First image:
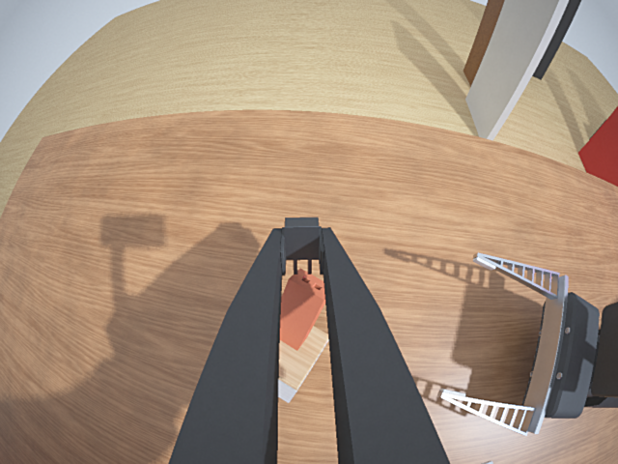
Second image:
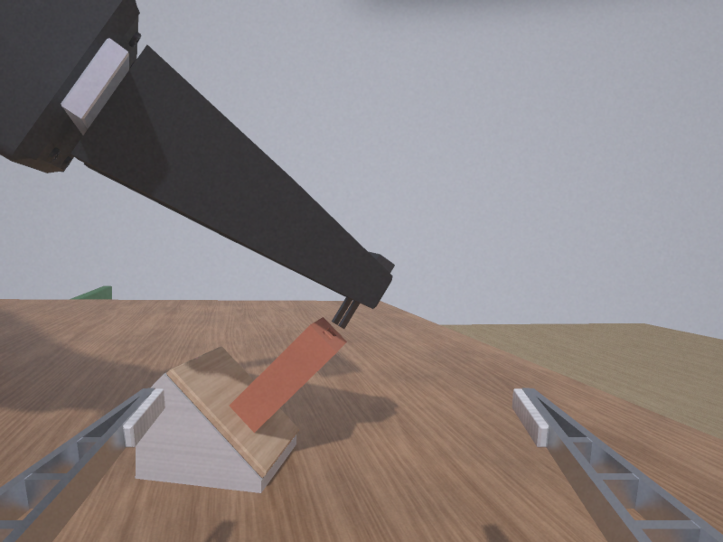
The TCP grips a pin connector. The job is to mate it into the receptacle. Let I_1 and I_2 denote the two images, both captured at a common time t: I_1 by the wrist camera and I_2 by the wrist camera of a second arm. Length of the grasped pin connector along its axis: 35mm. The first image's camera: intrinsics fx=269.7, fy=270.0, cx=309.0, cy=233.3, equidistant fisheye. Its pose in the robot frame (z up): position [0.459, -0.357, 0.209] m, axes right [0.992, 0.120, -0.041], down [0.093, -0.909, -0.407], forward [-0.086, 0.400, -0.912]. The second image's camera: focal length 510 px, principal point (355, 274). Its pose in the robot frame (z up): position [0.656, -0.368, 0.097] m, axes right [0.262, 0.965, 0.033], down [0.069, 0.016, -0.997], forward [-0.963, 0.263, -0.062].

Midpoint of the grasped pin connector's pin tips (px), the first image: (302, 273)
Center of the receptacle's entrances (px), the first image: (311, 283)
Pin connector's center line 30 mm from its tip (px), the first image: (301, 229)
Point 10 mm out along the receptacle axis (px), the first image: (317, 269)
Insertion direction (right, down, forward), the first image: [-0.33, 0.84, 0.44]
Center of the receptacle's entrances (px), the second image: (329, 333)
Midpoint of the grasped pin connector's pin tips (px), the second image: (337, 325)
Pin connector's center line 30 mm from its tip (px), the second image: (373, 266)
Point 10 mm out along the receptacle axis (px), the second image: (346, 317)
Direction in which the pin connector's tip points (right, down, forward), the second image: [-0.52, 0.85, -0.11]
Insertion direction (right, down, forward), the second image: [-0.70, 0.70, 0.16]
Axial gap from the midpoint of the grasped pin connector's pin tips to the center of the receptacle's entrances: 3.2 mm
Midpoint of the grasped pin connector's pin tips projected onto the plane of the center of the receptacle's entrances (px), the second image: (332, 330)
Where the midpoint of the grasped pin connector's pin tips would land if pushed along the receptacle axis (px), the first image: (300, 277)
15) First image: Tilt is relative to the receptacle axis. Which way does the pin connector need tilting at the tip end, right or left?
Left
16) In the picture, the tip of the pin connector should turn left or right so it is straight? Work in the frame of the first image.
left
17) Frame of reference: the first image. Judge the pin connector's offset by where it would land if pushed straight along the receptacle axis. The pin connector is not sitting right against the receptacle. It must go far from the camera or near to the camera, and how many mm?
Near to the camera, by 1.2 mm.
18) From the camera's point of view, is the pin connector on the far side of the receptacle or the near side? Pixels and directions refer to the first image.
The far side
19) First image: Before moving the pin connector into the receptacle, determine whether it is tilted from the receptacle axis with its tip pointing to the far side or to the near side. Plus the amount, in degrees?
Far side, 12°
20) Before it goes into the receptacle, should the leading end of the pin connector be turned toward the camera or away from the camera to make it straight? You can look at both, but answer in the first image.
toward
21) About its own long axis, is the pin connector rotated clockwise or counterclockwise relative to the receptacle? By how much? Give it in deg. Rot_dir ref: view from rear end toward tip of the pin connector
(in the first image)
Counterclockwise, 29°
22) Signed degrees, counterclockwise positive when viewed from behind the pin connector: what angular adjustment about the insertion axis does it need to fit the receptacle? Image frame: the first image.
-29
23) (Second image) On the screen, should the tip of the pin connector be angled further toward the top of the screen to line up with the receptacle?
Yes
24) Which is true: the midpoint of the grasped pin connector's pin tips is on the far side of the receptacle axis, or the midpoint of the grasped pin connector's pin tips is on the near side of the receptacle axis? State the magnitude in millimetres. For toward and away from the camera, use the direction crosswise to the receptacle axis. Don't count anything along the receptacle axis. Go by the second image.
Far side, 7.2 mm
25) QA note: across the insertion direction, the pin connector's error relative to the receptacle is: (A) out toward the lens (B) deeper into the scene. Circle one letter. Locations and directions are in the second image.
B
